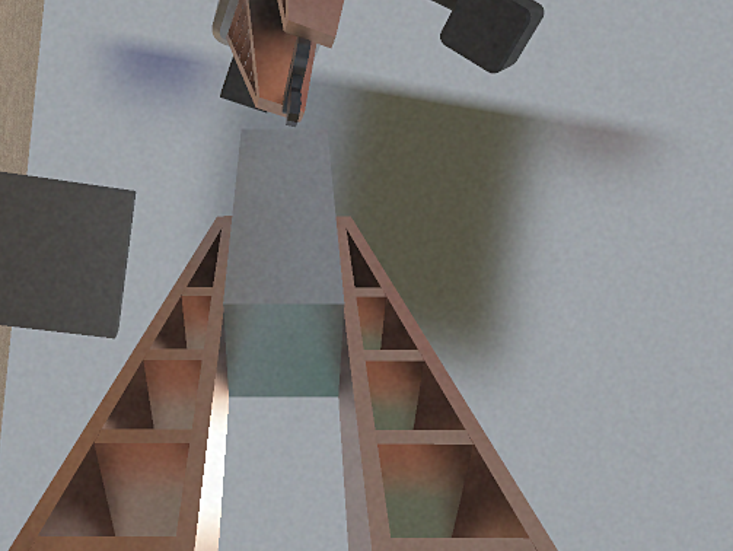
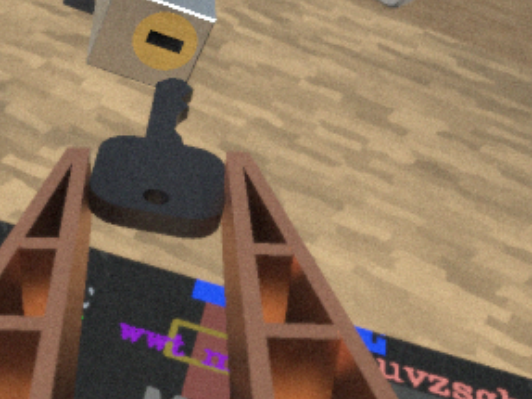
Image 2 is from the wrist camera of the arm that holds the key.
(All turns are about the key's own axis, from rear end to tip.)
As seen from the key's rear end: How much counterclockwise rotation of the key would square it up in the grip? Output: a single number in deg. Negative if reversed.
+7.9
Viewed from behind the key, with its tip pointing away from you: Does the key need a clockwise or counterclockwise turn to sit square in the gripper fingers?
counterclockwise
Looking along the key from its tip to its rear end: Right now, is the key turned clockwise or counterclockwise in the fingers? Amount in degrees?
counterclockwise, 7.9°
